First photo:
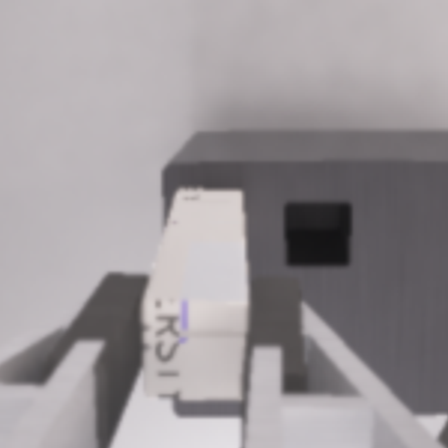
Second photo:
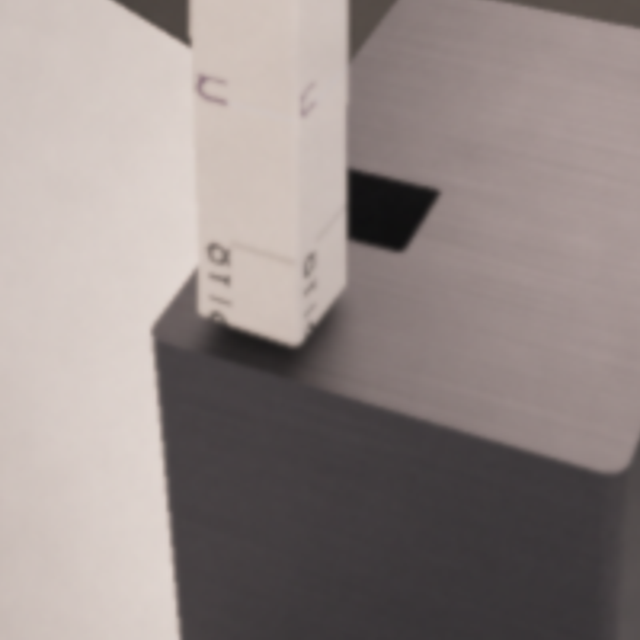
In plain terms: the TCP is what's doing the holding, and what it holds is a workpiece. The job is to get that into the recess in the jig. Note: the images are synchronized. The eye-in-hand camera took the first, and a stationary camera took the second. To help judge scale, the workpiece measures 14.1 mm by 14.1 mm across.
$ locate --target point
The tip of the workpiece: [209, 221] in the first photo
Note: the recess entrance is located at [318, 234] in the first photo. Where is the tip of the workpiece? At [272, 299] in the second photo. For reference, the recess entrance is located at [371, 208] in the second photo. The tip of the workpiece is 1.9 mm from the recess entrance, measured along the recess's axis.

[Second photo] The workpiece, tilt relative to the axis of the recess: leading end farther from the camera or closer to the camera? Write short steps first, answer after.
Leading end at [272, 299]
30 mm back along its center line: [270, 95]
If it were straight, that would be at [261, 101]
The difference has a component of 5.9 px farther from the camera
At about 4.75 px/mm, that's 5.9 / 4.75 = 1.2 mm
Its back end leans asin(1.2 / 30) = 2° that way, so its leading end points closer to the camera
So: closer

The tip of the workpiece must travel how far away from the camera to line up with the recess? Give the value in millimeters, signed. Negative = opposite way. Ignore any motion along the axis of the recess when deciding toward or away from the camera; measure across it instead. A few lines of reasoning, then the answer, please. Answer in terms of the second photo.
The second photo: leading end at [272, 299], recess at [371, 208]
The first photo: leading end at [209, 221], recess at [318, 234]
Let g be the gap along the axis, d the offset away from the second photo's camera, and s the offset to the right in the second photo
s ≈ -13.4 mm
In the second photo it looks -11.1 mm out along the axis: 0.79 g + 0.61 d + 0.02 s = -11.1
In the first photo it looks -23.0 mm across the axis (right is positive): 0.97 d + 0.25 s = -23.0
Solving: g = 1.9 mm, d = -20.3 mm
So: +20.3

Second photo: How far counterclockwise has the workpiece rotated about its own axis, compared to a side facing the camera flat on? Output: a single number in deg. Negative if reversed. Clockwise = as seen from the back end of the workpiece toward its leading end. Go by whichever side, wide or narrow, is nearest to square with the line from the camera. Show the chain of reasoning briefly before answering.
Across its leading end, its midline runs from [223, 283] to [322, 315]
Square to the camera, that would run from [216, 299] to [328, 299]
So it's rolled about 27° clockwise
So: -27

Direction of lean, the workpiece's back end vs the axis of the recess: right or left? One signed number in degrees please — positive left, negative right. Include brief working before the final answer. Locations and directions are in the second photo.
Leading end at [272, 299]
30 mm back along its center line: [270, 95]
If it were straight, that would be at [261, 101]
The difference has a component of 8.8 px right
At about 8.37 px/mm, that's 8.8 / 8.37 = 1.1 mm
Its back end leans asin(1.1 / 30) = 2° that way, so its leading end points left
So: -2

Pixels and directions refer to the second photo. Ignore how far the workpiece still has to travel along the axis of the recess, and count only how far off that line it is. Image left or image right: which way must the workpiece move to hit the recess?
Image right

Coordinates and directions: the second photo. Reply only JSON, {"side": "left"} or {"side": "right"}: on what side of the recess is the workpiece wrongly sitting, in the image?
{"side": "left"}

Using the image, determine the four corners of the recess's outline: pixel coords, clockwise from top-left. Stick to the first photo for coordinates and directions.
[284, 201], [351, 201], [351, 266], [284, 267]

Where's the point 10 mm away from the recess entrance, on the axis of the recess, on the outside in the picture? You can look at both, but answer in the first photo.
[320, 244]

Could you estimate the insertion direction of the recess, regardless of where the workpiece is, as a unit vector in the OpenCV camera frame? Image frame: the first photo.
[0.01, -0.28, 0.96]

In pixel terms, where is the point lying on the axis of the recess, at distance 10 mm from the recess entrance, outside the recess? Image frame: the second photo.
[370, 148]

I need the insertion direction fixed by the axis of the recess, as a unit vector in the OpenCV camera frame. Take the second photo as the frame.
[0.06, 0.89, 0.45]

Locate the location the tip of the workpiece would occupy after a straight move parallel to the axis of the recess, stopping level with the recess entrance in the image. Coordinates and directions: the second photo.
[273, 311]

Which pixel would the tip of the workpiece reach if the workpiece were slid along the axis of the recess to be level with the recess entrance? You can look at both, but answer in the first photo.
[209, 219]

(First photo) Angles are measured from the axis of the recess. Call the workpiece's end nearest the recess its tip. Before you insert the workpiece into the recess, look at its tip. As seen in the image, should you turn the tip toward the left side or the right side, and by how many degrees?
The right side, 3 degrees
